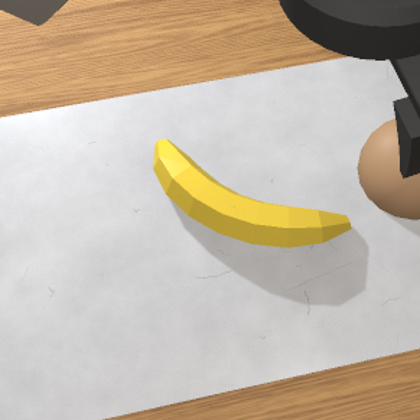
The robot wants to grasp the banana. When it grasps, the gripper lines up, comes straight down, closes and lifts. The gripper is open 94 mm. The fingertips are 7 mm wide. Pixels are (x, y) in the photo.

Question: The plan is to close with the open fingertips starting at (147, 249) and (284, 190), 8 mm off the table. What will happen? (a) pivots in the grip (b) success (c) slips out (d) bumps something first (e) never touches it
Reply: b
